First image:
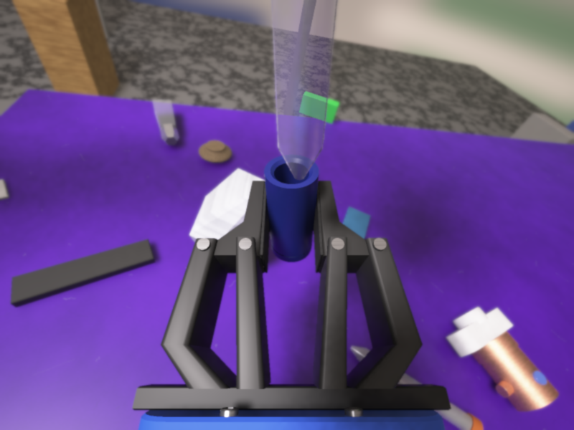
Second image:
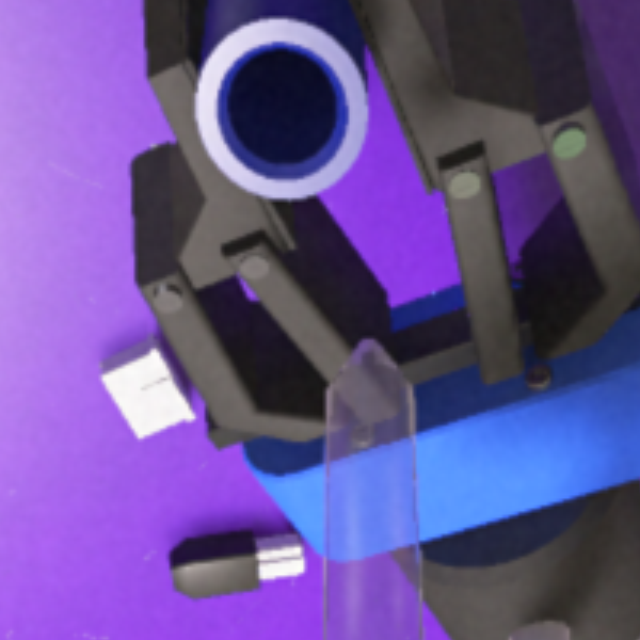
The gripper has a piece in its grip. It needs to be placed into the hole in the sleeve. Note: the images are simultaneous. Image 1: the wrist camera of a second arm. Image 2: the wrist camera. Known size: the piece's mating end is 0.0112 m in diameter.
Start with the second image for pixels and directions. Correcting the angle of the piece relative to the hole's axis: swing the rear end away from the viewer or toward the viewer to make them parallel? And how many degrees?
0°
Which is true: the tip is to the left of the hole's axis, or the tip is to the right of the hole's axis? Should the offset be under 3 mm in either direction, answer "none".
right
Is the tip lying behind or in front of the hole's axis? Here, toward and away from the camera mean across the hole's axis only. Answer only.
behind
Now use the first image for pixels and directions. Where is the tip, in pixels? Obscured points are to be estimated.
(299, 176)
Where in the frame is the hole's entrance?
(291, 170)
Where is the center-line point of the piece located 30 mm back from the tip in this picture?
(302, 54)
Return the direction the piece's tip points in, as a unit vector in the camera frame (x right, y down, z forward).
[0.00, 0.68, 0.73]
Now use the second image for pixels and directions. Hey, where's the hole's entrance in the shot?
(282, 115)
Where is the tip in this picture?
(368, 348)
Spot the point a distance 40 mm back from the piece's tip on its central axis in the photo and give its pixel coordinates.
(372, 576)
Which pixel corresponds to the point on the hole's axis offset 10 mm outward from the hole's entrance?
(280, 162)
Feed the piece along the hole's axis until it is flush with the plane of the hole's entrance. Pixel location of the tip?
(367, 273)
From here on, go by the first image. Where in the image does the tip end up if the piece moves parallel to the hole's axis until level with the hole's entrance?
(298, 215)
